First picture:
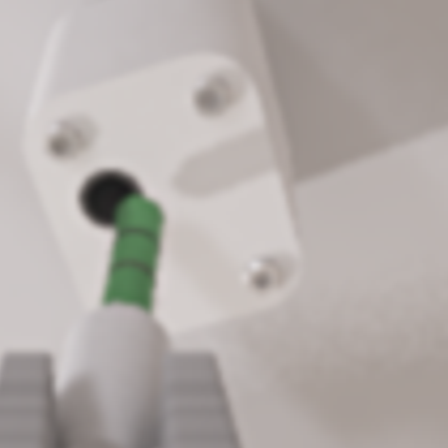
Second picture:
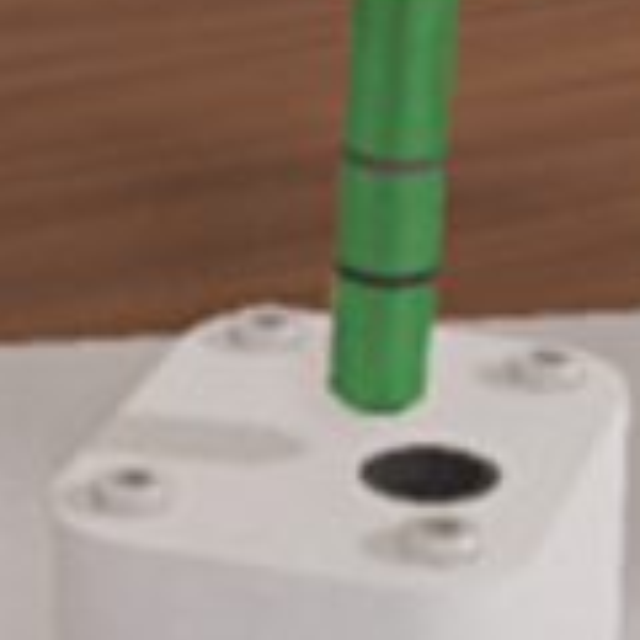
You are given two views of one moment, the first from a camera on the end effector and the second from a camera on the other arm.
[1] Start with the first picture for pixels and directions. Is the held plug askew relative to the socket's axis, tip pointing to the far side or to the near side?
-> near side

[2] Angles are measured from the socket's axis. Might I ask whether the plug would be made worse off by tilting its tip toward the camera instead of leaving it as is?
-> Yes

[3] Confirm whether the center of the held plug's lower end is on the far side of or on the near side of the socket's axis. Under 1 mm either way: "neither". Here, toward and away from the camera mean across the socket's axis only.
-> neither

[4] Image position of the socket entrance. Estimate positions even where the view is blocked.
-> [111, 199]

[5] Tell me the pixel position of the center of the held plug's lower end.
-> [141, 214]

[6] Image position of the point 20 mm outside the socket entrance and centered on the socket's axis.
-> [100, 277]

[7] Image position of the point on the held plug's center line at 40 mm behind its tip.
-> [110, 405]

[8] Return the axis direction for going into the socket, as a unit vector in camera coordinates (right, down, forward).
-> [0.09, -0.64, 0.76]

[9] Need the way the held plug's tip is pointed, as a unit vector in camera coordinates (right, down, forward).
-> [0.13, -0.67, 0.73]

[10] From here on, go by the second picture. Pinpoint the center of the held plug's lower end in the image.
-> [375, 402]

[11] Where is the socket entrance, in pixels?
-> [429, 474]

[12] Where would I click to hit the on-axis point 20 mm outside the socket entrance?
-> [434, 175]

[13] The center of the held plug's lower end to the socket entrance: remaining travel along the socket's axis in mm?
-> 3.8 mm

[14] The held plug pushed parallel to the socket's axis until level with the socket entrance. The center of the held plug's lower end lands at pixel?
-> [375, 456]

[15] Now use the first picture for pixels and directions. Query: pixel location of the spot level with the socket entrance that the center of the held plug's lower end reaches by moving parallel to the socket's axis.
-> [143, 200]
